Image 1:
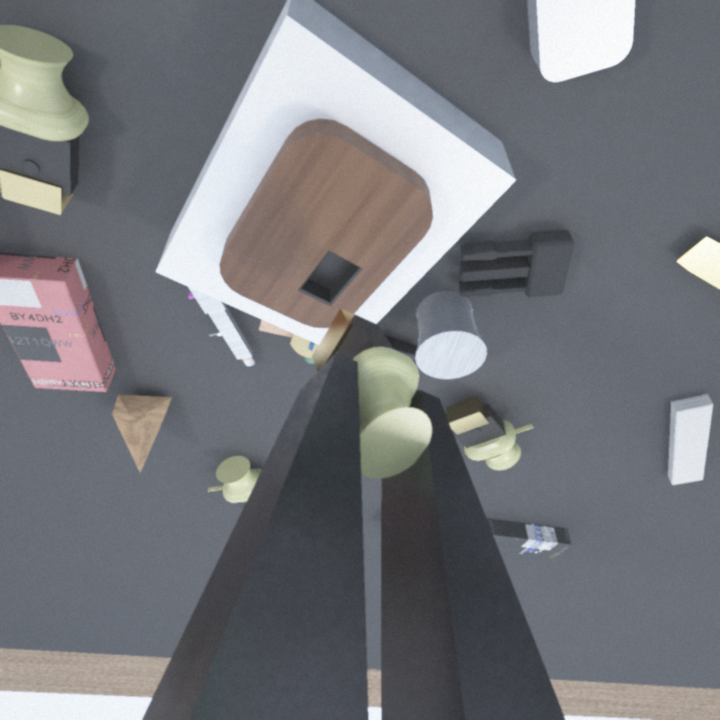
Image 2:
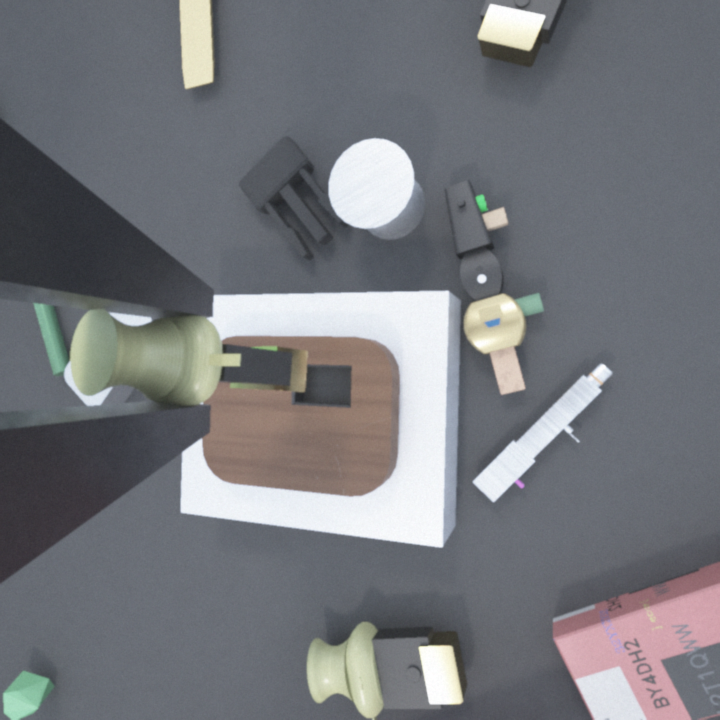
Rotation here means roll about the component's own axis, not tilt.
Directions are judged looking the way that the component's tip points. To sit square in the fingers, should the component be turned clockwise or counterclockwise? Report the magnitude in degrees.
0.7° clockwise
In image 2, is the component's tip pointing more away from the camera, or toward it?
Away
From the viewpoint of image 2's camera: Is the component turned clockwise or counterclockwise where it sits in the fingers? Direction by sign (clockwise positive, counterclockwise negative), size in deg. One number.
-0.7
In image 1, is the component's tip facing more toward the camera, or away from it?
Away
